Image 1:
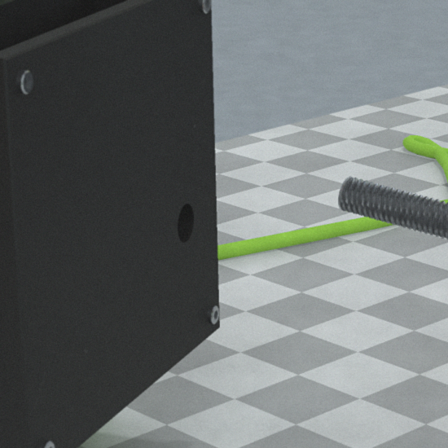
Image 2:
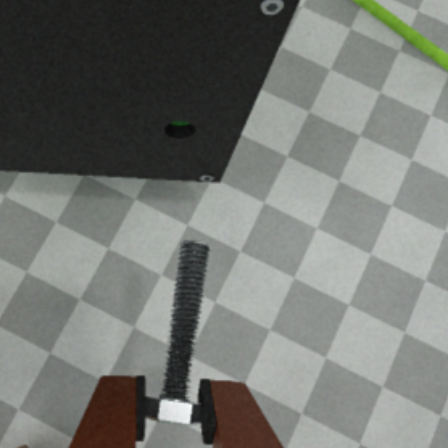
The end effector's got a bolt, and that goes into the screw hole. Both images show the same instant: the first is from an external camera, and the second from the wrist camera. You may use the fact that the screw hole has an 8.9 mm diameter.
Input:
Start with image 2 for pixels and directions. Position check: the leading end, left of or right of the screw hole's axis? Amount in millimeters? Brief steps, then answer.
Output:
Leading end at [195, 243], screw hole at [179, 130]
Gap along the axis ≈ 37.0 mm
Pushed straight in, it lands at [197, 111]
Its miss has a component of 17.8 px right
Scale that way ≈ 3.68 px/mm
Offset = 17.8 / 3.68 = 4.8 mm
=> 4.8 mm right
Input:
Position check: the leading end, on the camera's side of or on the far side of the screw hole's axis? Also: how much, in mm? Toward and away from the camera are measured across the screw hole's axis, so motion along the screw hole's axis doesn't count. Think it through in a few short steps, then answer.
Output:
Image 2: leading end at [195, 243], screw hole at [179, 130]
Image 1: leading end at [345, 193], screw hole at [185, 223]
Let g be the gap along the axis, d the offset away from image 2's camera, and s the offset to the right in image 2
s ≈ 4.8 mm
In image 2 it looks 27.0 mm out along the axis: 0.86 g + 0.51 d - 0.01 s = 27.0
In image 1 it looks -10.3 mm across the axis (down is positive): 0.9 d - 0.44 s = -10.3
Solving: g = 36.8 mm, d = -9.1 mm
=> 9.1 mm to the camera's side
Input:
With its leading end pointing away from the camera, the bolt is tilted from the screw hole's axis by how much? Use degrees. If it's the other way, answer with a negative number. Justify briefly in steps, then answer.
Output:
If it were straight, the bolt would be seen about 70° from end-on
It's seen about 77° from end-on
Its tail end leans 77 - 70 = 7° away from the camera, so its leading end points towards the camera
=> -7
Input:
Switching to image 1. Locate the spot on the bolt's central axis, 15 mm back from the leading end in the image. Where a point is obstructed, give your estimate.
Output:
[407, 210]
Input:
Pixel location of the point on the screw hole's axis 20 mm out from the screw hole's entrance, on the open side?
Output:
[267, 232]
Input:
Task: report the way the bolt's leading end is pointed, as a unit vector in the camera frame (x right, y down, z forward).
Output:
[-0.88, -0.25, 0.40]
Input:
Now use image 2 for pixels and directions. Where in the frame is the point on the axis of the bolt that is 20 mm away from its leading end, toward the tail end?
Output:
[184, 323]
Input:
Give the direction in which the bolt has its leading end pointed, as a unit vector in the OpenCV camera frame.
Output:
[0.15, -0.98, 0.10]
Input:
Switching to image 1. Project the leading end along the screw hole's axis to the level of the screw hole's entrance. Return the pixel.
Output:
[191, 177]
